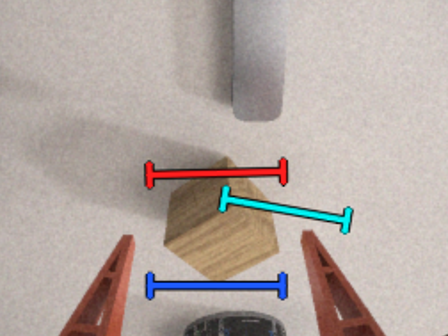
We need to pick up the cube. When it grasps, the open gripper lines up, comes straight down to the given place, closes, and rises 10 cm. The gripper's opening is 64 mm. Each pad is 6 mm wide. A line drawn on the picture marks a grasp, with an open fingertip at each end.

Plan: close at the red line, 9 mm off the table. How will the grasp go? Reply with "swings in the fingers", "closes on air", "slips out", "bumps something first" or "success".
slips out
